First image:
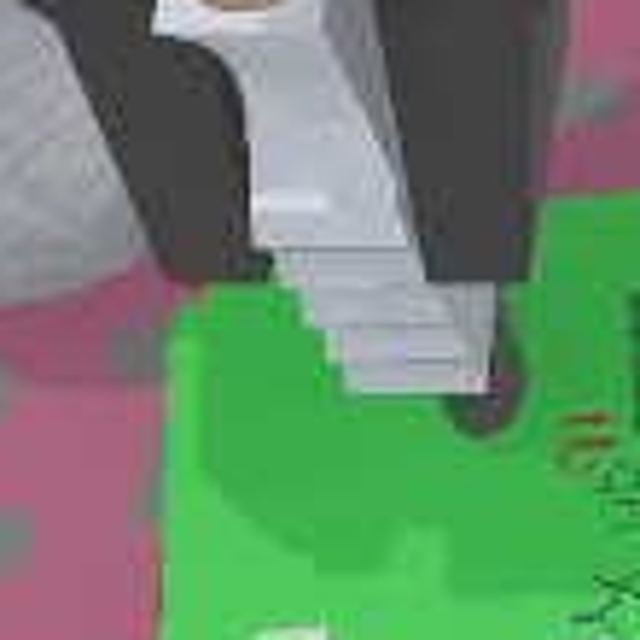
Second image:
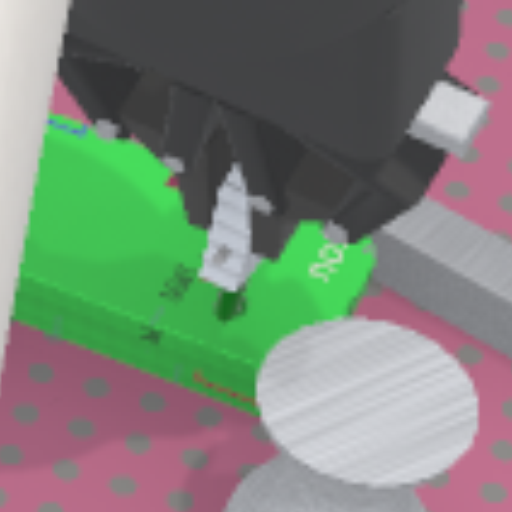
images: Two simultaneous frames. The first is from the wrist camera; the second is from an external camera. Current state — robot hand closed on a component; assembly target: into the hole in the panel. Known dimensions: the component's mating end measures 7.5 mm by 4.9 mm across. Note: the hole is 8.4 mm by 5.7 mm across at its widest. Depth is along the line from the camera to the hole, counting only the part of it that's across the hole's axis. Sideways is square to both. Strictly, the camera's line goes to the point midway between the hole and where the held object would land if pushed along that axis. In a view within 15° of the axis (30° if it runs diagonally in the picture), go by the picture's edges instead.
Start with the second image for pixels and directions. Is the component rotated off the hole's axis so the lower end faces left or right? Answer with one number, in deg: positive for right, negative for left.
-1

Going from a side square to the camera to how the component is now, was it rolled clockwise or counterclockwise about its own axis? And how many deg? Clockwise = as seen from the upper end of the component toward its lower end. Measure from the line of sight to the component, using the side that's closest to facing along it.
Can't tell exactly from this view: somewhere between 38° clockwise and 4° counterclockwise. A closer look or another angle would help.

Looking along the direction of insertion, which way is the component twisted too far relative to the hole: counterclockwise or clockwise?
clockwise

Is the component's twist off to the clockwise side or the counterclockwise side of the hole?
clockwise

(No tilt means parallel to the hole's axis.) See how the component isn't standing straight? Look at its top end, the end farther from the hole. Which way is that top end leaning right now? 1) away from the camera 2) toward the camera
1

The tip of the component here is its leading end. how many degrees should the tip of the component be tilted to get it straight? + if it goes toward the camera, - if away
-2°

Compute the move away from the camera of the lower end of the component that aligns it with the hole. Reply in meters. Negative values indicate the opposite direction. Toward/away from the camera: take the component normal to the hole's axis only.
0.003

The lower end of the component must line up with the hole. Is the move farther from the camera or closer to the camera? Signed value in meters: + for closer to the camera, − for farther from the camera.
-0.003
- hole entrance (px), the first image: [481, 377]
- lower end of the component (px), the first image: [482, 335]
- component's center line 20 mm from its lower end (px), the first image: [419, 206]
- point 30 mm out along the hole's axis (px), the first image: [385, 161]
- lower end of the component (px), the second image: [226, 312]
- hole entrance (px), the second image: [232, 304]
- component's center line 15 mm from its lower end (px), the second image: [240, 259]
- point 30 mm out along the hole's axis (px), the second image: [257, 197]
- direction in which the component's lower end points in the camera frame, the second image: [-0.07, 0.57, 0.82]
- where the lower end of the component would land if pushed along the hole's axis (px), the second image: [226, 313]
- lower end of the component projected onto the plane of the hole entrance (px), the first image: [483, 337]

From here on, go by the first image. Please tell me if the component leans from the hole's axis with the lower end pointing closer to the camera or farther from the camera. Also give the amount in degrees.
2° farther

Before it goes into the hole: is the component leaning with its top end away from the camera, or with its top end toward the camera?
toward
